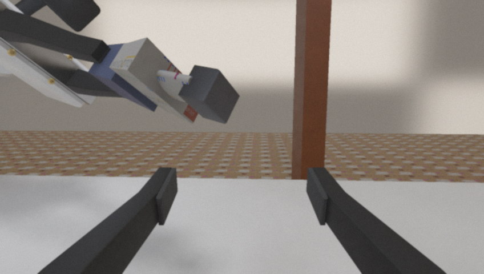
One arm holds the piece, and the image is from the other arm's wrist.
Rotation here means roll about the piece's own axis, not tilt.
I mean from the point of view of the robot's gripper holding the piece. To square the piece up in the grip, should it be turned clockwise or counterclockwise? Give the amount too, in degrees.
4° counterclockwise
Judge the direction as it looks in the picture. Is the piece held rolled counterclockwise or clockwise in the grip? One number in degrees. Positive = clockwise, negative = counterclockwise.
-4
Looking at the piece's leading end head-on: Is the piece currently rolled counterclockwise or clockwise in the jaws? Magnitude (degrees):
4° counterclockwise
